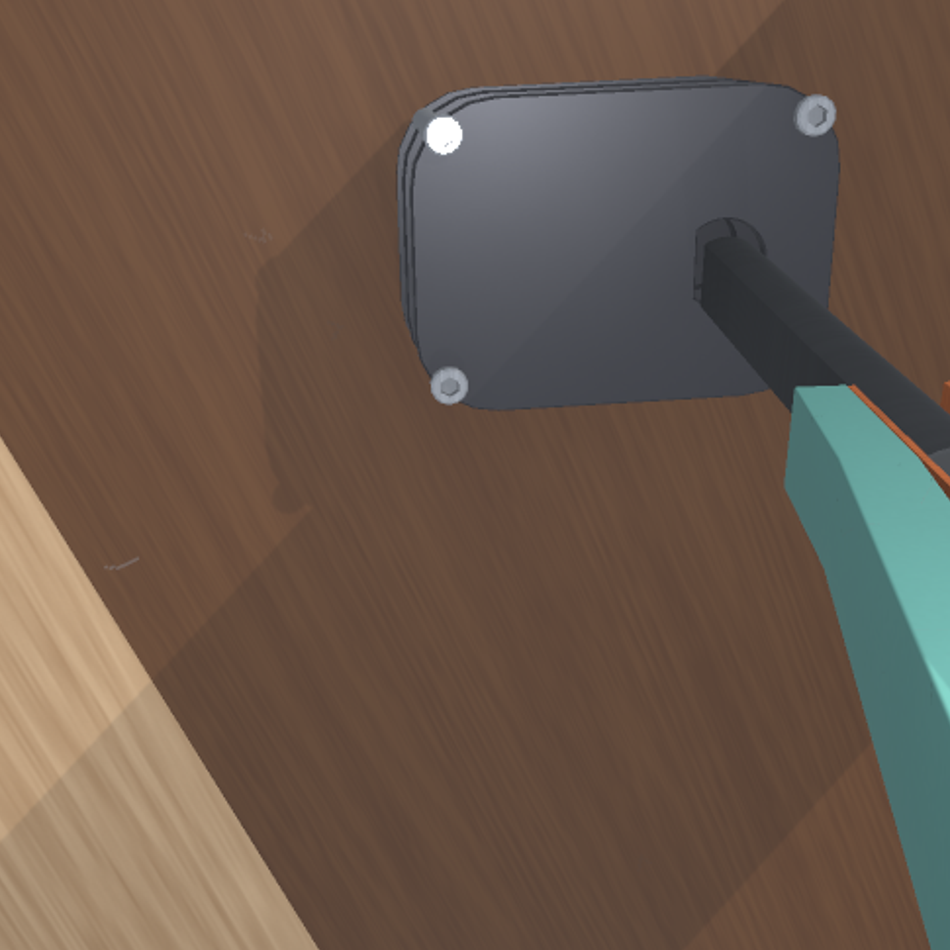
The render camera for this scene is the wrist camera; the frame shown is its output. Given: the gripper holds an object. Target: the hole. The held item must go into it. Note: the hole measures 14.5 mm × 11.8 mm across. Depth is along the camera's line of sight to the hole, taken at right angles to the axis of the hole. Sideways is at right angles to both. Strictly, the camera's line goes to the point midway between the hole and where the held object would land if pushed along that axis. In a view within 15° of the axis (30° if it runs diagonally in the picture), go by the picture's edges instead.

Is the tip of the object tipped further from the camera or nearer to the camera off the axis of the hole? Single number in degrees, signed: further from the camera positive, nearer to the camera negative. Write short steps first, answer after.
If it were straight, the object would be seen about 22° from end-on
It's seen about 22° from end-on
Its back end leans 22 - 22 = 0°
=> 0
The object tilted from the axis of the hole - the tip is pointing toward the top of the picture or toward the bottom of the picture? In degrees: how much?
Up, 5°
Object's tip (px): (723, 274)
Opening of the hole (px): (722, 263)
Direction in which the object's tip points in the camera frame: [0.00, -0.42, 0.91]
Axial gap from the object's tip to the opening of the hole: 5.0 mm
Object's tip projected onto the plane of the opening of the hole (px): (714, 268)
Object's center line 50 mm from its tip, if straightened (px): (850, 347)
